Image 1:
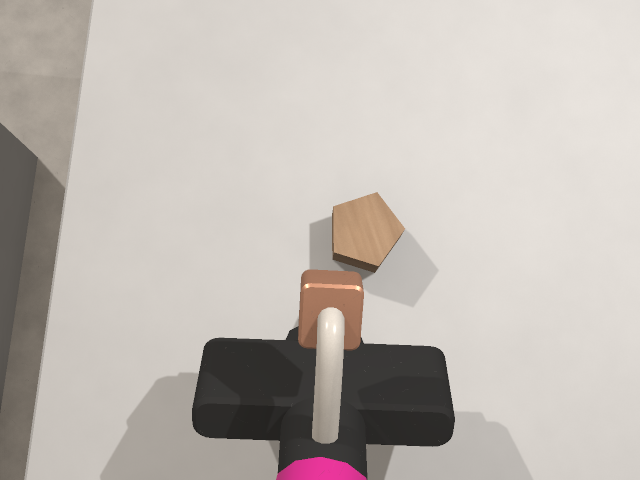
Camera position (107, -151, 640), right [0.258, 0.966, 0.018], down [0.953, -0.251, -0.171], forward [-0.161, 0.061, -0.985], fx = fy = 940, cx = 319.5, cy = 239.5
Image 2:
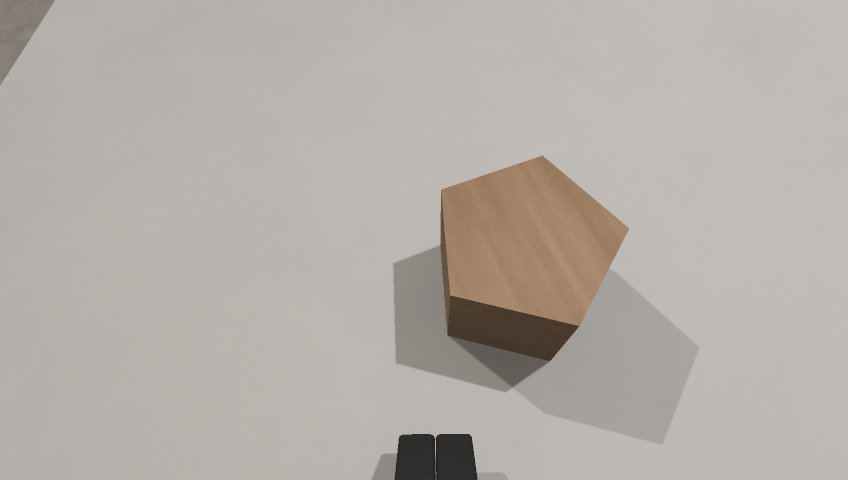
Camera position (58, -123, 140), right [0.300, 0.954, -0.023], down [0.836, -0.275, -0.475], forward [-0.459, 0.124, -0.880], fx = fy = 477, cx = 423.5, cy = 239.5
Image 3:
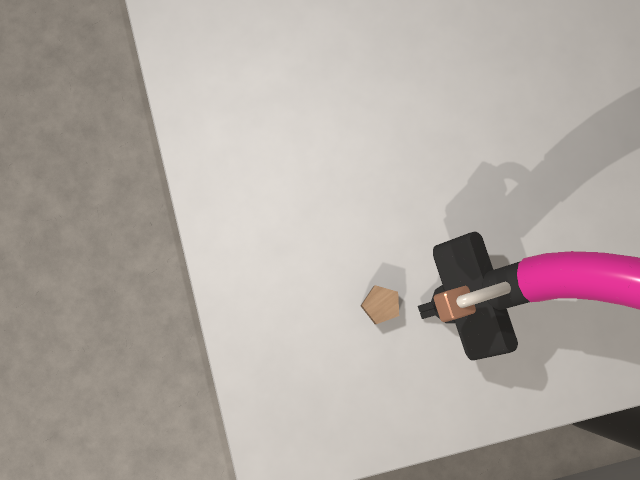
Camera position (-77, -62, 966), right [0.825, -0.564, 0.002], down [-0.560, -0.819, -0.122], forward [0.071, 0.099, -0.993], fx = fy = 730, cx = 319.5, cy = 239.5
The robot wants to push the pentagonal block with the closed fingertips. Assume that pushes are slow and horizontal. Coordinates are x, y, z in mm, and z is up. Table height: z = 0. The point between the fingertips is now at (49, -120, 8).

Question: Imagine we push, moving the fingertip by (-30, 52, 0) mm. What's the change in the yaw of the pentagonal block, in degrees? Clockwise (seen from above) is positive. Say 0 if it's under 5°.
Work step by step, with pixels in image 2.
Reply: The push goes from (435, 454) to (571, 288).
In image 2, it goes mostly up.
The center of mass is at (518, 261). Projected to the push's height, it's at (514, 273).
The push's line passes right of the center of mass.
Pushing up, right of the center of mass, turns it counterclockwise.
Answer: -40

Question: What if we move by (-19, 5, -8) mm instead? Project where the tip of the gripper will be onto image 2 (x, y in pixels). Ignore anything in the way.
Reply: (431, 380)

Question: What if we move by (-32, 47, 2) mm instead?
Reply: (554, 284)
